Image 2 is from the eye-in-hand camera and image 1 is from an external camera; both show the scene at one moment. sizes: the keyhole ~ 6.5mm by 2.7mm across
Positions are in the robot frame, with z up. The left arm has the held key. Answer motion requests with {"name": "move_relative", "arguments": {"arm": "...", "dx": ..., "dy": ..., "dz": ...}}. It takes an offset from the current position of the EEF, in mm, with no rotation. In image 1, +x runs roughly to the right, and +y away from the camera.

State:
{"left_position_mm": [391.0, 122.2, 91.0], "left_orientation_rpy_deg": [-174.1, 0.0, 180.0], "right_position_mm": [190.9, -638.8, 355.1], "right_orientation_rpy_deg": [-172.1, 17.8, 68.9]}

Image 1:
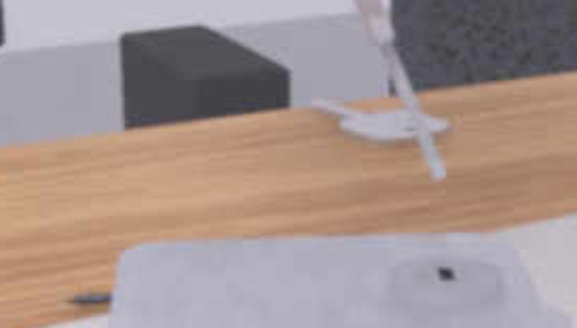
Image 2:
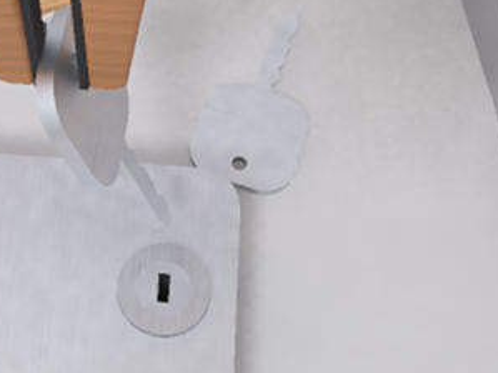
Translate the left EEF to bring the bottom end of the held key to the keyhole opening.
{"name": "move_relative", "arguments": {"arm": "left", "dx": 0.3, "dy": -9.0, "dz": -15.3}}

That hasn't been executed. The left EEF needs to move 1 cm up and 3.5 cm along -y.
{"name": "move_relative", "arguments": {"arm": "left", "dx": 0.0, "dy": -35.0, "dz": 10.0}}
